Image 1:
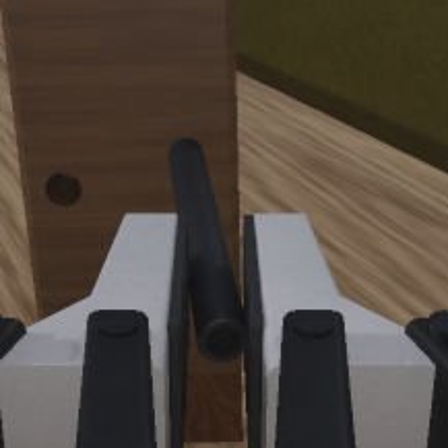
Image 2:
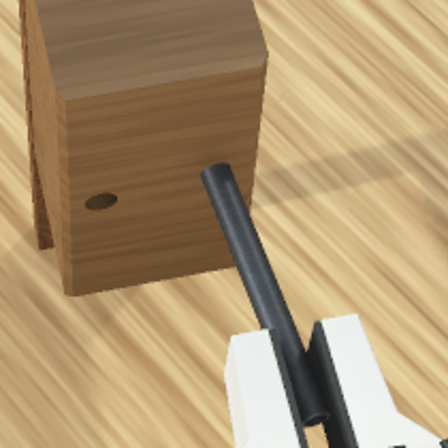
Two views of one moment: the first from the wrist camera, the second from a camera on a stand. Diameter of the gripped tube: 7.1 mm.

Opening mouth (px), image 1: (63, 189)
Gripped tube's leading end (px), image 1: (185, 154)
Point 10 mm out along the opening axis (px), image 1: (54, 211)
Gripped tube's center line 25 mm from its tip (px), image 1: (197, 214)
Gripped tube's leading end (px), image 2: (215, 171)
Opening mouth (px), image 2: (101, 201)
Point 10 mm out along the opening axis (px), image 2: (110, 241)
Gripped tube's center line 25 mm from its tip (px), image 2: (255, 270)
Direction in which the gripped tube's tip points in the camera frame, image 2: [-0.30, -0.78, 0.55]
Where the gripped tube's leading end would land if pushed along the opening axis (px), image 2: (213, 164)
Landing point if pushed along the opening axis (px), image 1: (185, 150)
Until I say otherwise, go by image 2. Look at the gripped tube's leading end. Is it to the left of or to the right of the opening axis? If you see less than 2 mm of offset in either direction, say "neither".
Right
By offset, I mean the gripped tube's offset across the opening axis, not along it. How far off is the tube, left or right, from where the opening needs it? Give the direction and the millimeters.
27 mm right
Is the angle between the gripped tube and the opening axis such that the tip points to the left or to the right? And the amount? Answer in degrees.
Left, 6.3°
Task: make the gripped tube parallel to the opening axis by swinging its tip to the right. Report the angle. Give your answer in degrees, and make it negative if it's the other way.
6.3
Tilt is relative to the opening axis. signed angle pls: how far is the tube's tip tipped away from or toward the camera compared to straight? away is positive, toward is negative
-3.5°
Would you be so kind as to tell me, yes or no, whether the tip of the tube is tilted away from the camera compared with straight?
No
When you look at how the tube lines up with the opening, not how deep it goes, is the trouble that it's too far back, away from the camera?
No
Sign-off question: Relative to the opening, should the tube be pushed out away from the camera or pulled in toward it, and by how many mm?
Out away from the camera, 4 mm
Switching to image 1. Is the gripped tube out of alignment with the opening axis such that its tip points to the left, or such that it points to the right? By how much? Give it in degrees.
Left, 7.2°
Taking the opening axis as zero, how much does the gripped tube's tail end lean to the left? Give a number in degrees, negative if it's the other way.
-7.2
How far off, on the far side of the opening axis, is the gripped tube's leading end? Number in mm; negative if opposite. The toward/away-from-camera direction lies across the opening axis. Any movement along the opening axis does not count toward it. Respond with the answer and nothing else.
-15
